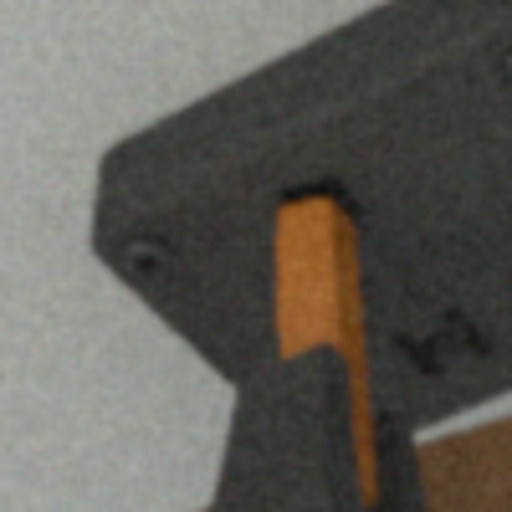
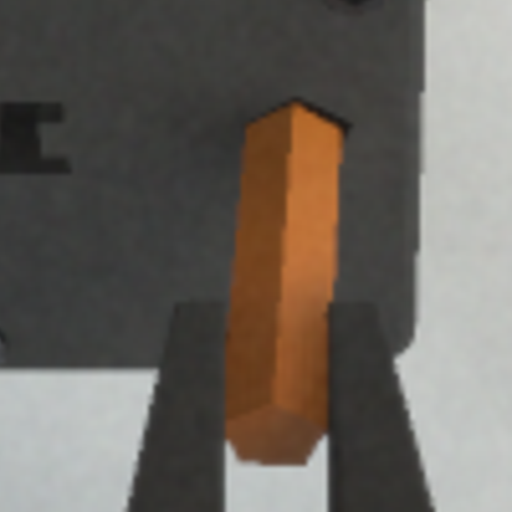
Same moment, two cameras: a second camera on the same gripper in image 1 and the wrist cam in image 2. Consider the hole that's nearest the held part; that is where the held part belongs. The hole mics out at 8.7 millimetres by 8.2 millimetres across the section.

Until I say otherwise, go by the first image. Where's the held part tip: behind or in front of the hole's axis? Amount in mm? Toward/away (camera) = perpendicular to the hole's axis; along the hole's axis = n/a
0.8 mm behind
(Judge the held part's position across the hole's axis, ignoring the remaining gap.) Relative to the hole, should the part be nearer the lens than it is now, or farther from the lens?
Nearer
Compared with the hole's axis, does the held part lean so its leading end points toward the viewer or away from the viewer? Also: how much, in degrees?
2 deg toward
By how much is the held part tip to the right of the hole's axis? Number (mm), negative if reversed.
-0.7
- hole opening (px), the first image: (319, 210)
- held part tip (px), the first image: (312, 225)
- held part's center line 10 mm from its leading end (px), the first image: (317, 309)
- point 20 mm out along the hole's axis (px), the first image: (324, 378)
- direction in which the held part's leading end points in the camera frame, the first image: [-0.04, -0.63, 0.78]
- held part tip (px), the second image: (293, 139)
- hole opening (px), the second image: (297, 137)
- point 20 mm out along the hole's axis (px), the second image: (297, 328)
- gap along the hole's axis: 1.2 mm
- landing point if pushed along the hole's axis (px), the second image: (293, 128)
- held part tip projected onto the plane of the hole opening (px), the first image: (312, 216)
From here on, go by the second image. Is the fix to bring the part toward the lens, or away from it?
Away from the lens, 1.0 mm.
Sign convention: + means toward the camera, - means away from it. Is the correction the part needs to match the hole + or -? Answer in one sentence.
The correction is -.
